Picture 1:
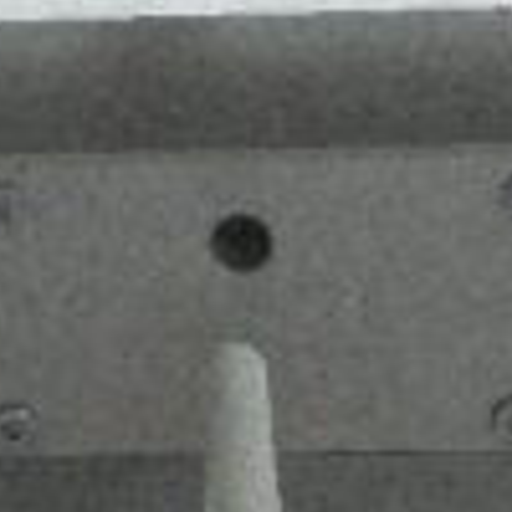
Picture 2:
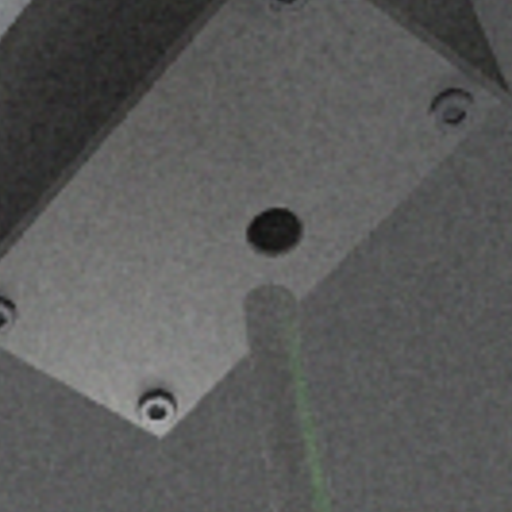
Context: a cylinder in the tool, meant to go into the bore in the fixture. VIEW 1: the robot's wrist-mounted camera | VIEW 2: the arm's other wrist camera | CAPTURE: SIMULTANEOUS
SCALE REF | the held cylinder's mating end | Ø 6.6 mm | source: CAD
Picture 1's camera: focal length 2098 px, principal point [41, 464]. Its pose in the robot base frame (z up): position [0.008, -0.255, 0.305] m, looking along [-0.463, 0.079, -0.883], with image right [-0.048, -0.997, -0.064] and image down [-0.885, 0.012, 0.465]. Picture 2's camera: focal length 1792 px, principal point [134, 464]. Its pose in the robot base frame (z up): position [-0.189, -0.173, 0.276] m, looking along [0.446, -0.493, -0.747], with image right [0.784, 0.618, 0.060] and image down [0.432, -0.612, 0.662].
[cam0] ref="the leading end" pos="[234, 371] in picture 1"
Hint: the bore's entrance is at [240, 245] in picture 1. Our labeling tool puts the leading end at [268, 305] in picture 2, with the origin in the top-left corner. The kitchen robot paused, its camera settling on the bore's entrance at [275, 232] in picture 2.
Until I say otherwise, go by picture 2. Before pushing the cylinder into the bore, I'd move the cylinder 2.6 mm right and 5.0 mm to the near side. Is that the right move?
No. That move goes the wrong way. Move the cylinder 2.6 mm right and 5.0 mm to the far side. Then slide it straight in.
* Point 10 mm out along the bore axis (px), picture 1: [242, 279]
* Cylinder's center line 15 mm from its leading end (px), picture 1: [238, 435]
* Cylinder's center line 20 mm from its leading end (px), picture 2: [287, 412]
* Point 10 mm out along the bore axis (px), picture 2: [284, 276]
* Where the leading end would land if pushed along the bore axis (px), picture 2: [249, 205]
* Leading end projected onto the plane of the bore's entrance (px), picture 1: [230, 290]
